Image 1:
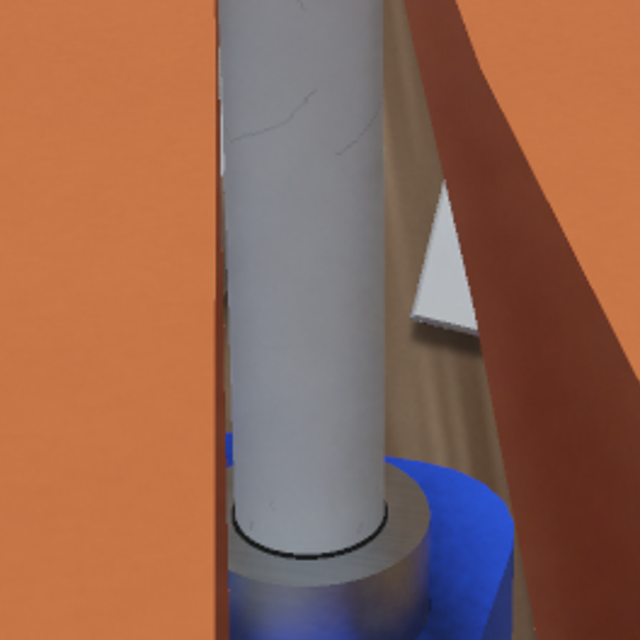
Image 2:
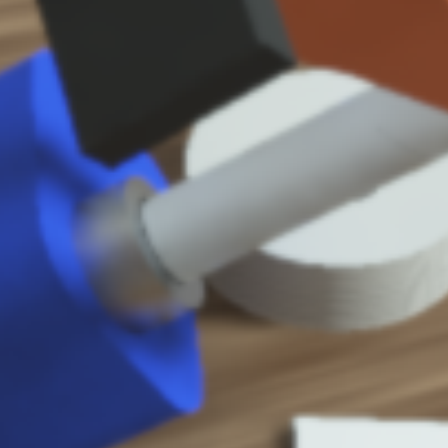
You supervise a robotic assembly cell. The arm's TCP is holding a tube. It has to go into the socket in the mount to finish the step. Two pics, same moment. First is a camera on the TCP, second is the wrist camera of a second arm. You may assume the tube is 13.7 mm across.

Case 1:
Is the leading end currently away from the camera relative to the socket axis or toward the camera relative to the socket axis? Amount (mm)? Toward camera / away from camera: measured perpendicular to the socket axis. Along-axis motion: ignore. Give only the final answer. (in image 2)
Away, 0.2 mm
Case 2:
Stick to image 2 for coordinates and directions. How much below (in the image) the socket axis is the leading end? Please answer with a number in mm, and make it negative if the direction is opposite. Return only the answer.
0.2
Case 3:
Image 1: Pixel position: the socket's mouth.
(309, 512)
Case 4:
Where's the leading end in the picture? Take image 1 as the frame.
(310, 509)
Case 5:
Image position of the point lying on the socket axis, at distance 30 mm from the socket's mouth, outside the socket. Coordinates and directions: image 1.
(304, 212)
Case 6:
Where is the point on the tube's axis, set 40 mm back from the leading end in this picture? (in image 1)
(303, 102)
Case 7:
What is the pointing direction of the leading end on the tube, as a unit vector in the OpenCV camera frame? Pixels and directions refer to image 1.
[0.01, 0.95, 0.31]
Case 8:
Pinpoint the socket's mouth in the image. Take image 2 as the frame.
(165, 241)
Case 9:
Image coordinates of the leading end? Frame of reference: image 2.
(167, 241)
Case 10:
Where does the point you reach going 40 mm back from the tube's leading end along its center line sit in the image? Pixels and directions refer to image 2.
(405, 122)
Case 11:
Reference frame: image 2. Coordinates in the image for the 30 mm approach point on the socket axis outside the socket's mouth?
(342, 153)
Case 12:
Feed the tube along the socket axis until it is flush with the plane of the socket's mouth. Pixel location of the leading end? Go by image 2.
(165, 242)
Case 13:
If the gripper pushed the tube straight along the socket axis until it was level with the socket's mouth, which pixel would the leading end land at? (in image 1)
(310, 510)
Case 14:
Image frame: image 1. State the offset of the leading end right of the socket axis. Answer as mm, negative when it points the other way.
0.0
